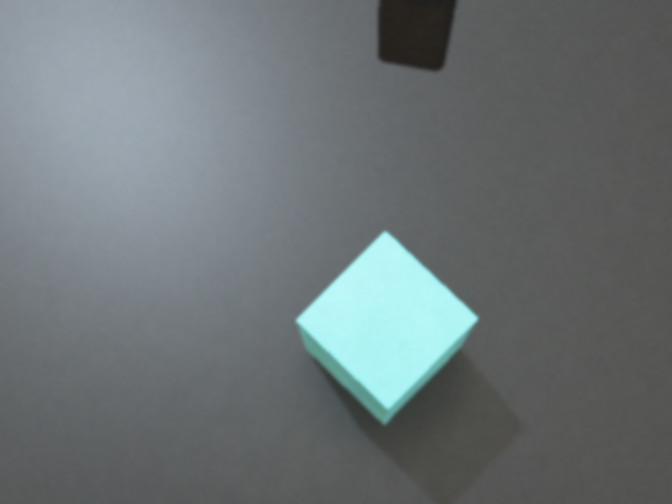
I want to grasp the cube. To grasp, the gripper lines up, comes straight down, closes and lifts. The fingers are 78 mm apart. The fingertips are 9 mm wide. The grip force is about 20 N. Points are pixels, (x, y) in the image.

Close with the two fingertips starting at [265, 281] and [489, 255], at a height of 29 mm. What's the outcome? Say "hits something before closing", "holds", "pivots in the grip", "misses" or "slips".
slips
